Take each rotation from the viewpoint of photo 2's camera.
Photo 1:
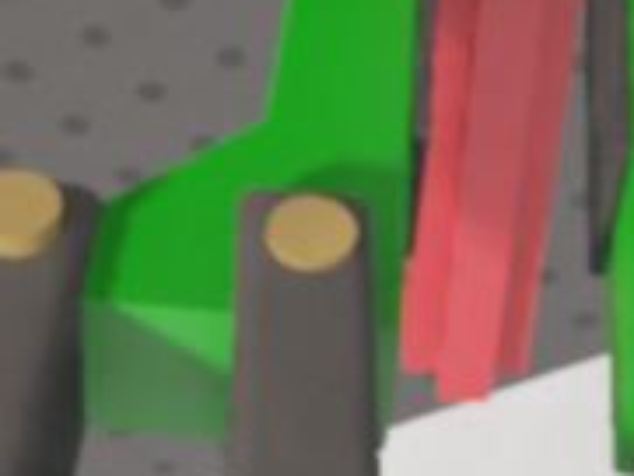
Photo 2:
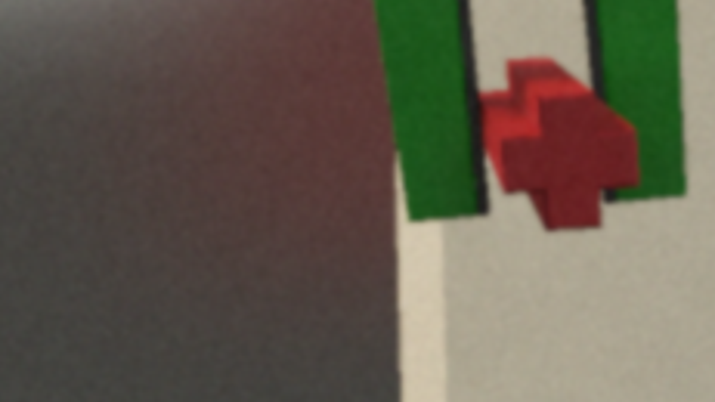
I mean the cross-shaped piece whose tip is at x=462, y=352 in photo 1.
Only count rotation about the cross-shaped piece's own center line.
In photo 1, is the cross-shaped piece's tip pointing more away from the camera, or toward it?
Away
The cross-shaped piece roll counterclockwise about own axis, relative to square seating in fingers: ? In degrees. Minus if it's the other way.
-2.5
